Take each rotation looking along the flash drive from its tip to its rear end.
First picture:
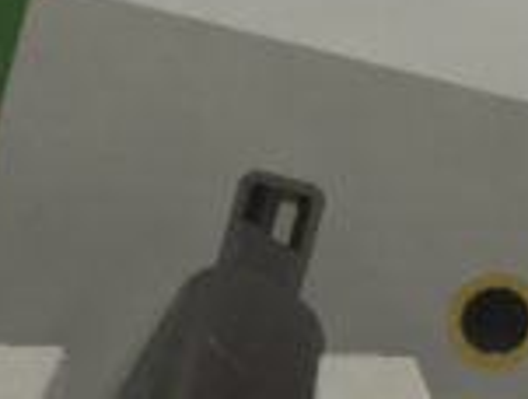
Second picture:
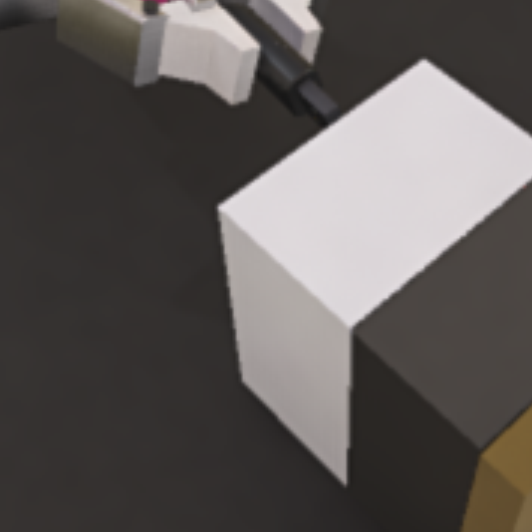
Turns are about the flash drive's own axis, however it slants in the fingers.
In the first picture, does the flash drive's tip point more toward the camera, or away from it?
Away
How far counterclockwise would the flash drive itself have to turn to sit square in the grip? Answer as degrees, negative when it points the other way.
-31
